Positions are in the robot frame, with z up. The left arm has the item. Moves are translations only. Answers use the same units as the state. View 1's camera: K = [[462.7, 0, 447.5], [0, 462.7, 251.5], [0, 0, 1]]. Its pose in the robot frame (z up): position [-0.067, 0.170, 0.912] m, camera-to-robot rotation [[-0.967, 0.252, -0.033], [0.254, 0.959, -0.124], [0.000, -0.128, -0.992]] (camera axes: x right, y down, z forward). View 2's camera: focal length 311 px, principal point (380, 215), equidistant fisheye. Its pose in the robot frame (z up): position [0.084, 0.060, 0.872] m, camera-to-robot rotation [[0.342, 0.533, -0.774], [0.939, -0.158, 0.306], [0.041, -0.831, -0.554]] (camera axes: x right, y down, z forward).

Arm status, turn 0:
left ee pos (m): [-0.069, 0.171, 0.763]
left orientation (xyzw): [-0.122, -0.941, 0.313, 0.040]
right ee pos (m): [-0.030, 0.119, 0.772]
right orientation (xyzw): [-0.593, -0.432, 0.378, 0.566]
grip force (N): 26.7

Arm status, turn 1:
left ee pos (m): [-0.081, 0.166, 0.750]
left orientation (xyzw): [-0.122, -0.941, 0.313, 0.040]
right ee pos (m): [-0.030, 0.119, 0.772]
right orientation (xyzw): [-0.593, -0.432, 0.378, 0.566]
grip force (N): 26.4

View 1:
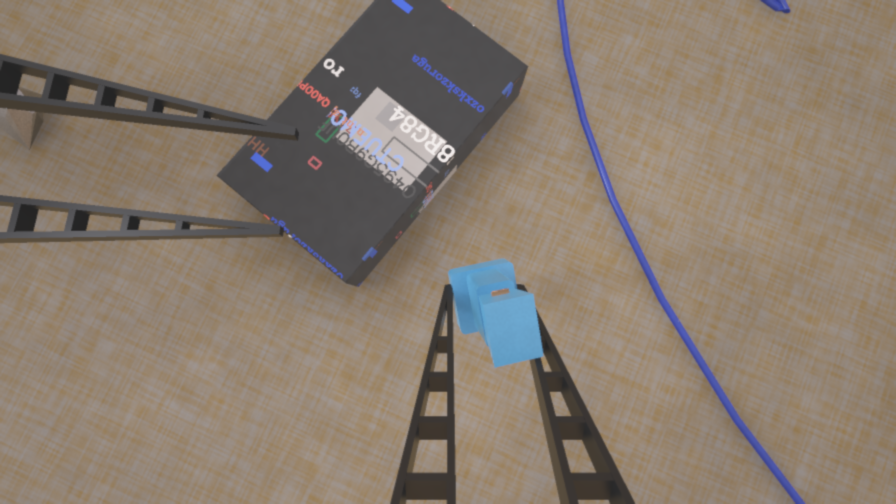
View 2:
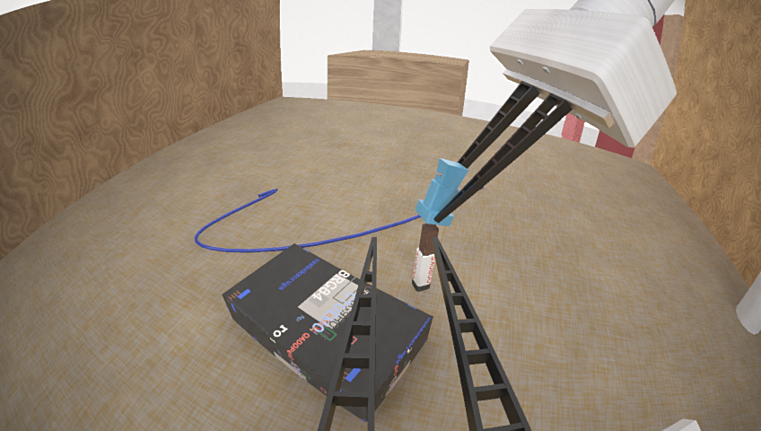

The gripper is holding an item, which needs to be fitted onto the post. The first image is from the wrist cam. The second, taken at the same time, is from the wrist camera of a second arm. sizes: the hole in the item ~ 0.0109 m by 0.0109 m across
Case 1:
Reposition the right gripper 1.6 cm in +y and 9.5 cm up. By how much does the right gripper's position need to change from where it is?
[0.000, 0.016, 0.095]
